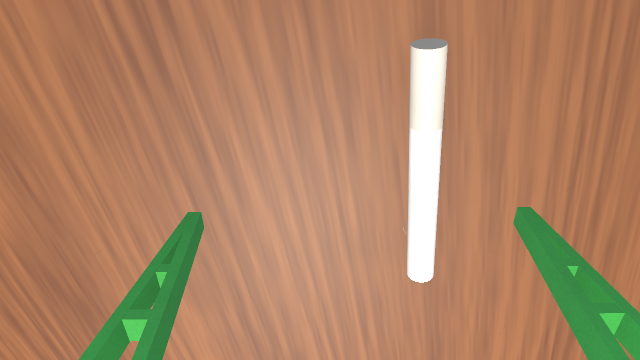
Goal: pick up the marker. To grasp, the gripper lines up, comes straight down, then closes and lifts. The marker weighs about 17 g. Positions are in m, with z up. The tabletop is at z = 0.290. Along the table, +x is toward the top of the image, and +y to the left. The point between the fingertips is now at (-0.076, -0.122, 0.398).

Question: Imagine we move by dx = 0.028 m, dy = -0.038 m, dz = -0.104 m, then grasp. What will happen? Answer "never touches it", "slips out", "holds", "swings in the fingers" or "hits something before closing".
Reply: never touches it

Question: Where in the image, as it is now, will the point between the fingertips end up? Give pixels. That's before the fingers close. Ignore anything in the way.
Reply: (429, 23)

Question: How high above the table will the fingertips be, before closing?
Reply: 0.004 m
